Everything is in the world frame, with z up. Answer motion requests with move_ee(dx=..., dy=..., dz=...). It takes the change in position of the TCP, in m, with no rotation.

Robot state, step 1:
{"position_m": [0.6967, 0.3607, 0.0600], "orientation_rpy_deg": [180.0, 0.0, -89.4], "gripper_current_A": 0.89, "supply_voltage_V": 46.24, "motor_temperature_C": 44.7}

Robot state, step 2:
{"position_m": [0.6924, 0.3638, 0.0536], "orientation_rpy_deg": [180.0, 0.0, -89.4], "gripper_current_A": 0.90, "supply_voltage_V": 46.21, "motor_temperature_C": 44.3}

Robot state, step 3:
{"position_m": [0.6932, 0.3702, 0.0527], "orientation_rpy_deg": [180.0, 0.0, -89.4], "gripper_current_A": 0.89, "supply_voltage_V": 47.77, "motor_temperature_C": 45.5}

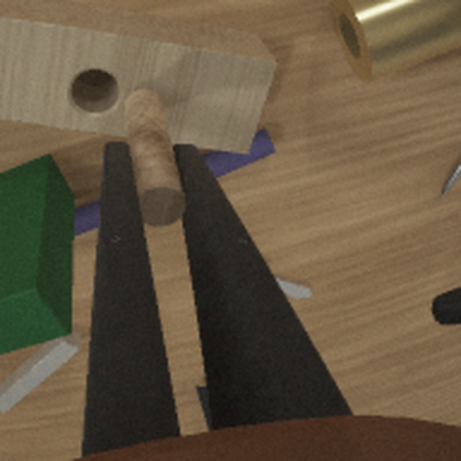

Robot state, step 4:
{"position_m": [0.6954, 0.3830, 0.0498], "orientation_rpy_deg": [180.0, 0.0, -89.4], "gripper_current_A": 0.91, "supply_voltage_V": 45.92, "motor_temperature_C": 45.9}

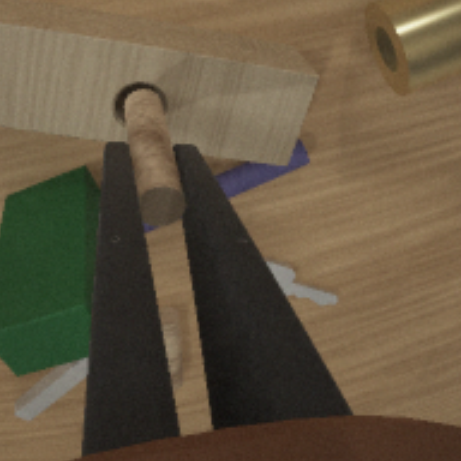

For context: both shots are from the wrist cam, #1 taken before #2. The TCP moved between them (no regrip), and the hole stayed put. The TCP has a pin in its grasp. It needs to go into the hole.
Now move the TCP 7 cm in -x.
move_ee(dx=-0.0700, dy=0.0000, dz=0.0000)
